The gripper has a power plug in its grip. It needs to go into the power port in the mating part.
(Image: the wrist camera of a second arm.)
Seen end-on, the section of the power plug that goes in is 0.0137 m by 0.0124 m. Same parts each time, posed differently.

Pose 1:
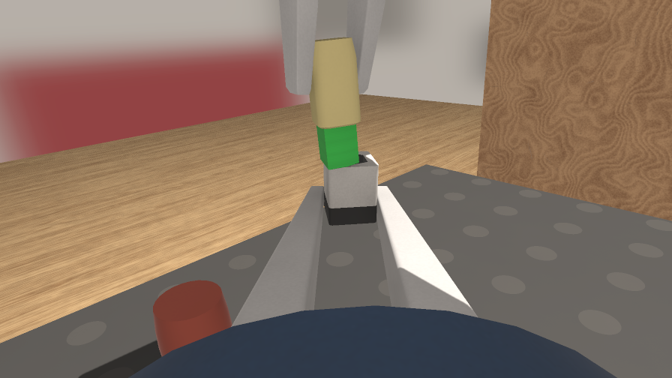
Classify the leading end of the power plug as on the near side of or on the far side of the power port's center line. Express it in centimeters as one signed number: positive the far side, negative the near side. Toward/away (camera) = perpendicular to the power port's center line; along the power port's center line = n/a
-0.66
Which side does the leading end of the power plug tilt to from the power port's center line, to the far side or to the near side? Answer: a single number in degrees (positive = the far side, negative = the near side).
1.4
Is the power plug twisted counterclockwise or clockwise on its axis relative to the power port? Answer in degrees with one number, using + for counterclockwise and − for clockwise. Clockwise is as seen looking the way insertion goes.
7.0

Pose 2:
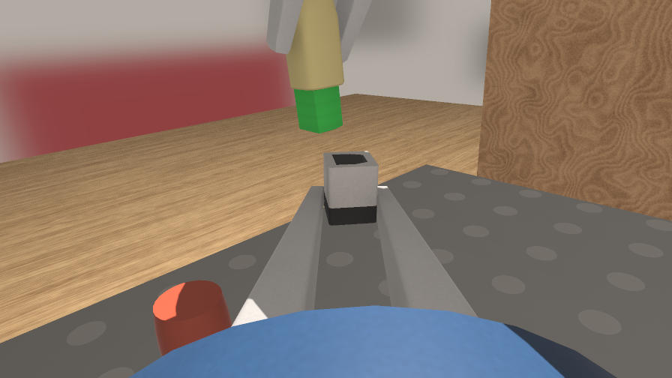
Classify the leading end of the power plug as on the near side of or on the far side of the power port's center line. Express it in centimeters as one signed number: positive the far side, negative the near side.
-0.13
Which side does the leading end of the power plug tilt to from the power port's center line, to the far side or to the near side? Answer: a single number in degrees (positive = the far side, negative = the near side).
0.6
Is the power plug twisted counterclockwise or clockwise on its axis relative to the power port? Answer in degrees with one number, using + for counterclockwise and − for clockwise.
28.6

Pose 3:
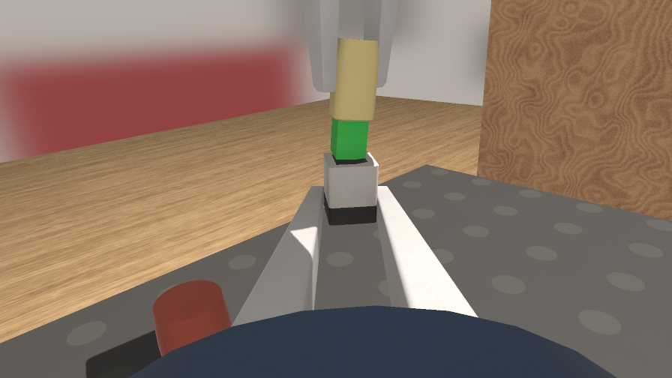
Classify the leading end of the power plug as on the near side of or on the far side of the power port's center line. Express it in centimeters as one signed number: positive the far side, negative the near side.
0.37
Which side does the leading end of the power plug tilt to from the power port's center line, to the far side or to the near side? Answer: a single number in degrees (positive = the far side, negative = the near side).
-0.5
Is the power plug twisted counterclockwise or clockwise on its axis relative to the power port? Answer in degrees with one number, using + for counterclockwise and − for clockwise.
2.4

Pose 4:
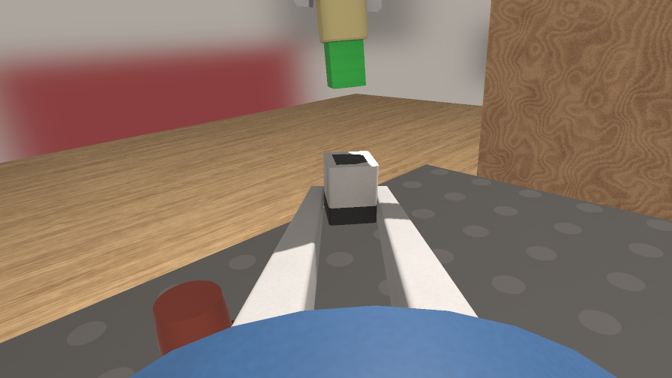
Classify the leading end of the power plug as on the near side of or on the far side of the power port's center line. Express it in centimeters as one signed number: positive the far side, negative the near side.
-0.16
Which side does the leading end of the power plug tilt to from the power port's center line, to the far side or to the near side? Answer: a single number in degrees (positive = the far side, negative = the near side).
-2.7
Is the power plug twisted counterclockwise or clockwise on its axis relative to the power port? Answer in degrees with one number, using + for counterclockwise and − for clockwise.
1.3

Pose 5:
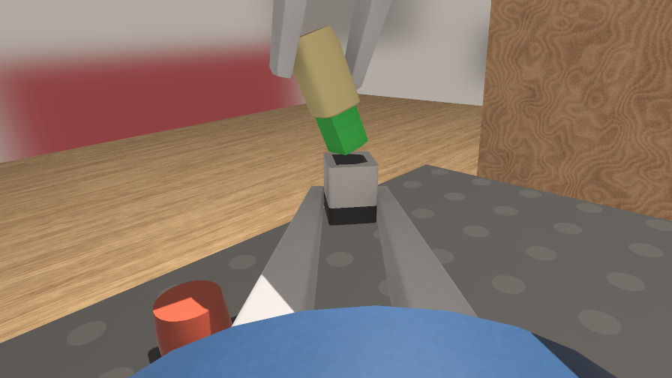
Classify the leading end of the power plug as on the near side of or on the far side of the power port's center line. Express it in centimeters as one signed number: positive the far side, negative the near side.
0.00
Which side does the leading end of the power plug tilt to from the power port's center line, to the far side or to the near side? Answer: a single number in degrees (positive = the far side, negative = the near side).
3.3
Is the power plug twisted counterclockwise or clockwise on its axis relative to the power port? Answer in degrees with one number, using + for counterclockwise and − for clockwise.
23.0

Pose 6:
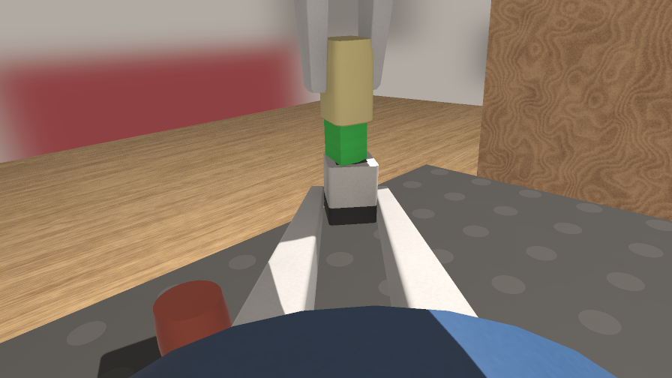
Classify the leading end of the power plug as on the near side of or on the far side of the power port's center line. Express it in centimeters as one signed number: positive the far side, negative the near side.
-0.18
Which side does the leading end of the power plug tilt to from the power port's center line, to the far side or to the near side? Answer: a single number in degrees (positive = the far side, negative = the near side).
4.7
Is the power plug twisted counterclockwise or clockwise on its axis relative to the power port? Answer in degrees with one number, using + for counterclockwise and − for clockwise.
19.1

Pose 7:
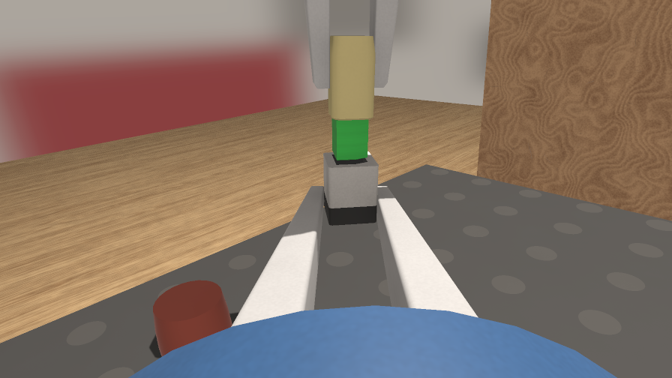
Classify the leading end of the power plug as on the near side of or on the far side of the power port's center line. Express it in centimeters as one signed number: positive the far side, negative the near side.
0.00
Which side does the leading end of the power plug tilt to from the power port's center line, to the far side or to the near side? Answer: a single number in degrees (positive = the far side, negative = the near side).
0.0
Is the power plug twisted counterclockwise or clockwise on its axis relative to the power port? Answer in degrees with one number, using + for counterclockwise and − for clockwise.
0.0

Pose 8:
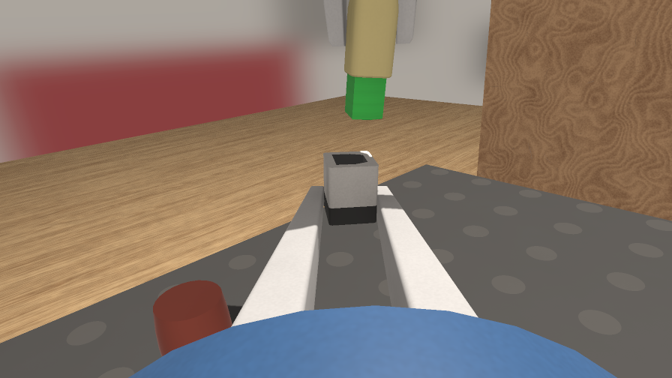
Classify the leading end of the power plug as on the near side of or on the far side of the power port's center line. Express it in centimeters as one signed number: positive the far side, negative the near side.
0.34
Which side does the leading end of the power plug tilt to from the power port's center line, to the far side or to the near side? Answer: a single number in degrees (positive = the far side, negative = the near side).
1.3
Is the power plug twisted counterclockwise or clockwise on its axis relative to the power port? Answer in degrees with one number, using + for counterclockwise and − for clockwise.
2.6
